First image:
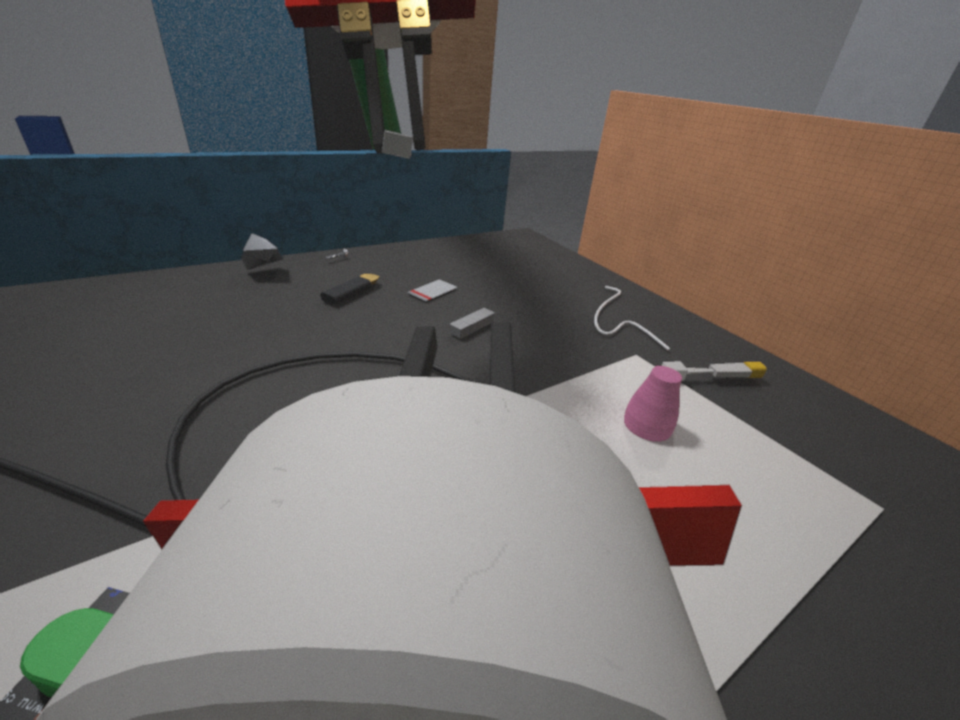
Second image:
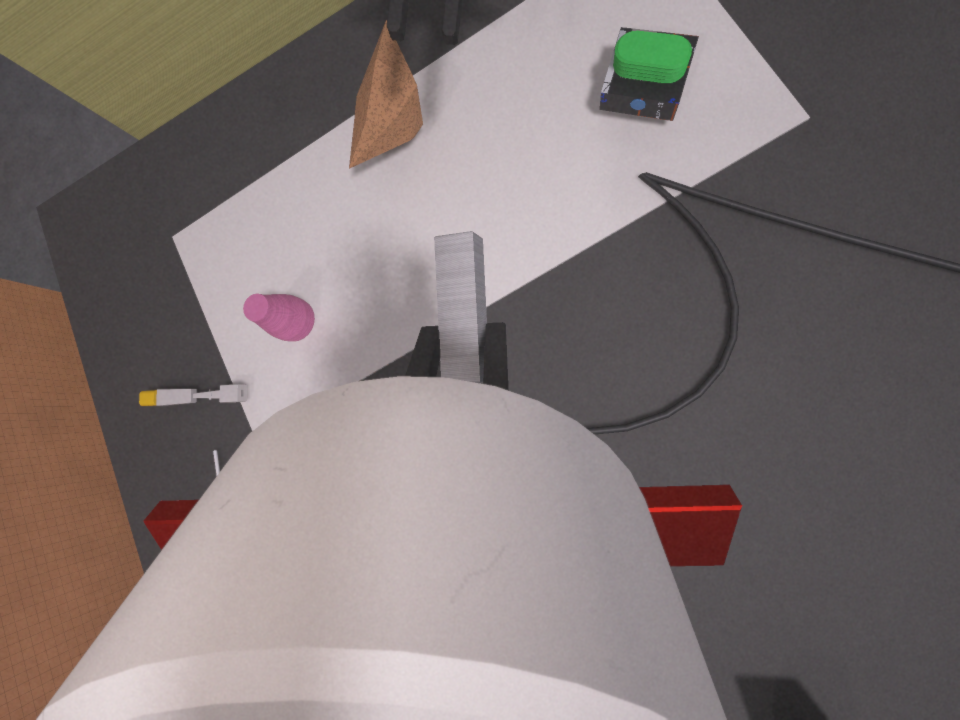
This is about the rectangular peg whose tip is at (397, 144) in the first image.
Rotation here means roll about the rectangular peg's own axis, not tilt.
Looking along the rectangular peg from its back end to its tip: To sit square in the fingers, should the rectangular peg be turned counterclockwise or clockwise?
Clockwise

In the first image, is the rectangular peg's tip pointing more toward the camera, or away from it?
Toward

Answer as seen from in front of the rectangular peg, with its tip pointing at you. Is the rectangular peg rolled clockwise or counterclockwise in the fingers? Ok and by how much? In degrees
Clockwise, 16°
